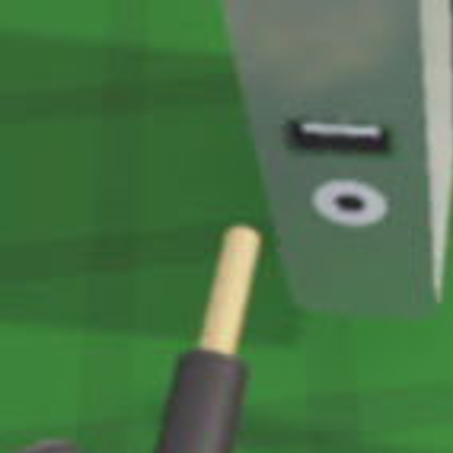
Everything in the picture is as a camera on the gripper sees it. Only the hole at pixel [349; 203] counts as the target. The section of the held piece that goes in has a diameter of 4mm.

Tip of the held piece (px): (243, 233)
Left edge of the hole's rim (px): (333, 200)
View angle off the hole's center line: 54 deg
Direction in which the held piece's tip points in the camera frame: [0.08, -0.81, 0.59]
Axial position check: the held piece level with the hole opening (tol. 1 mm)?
No
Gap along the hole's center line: 15.6 mm
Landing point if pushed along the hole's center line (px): (267, 134)
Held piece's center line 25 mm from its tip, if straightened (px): (199, 421)
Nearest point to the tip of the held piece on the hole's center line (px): (332, 299)
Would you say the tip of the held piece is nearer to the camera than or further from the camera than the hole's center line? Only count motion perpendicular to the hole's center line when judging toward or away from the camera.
Nearer
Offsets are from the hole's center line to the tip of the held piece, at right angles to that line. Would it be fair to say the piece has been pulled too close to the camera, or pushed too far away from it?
pulled
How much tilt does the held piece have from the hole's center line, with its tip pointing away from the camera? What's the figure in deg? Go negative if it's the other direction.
-1
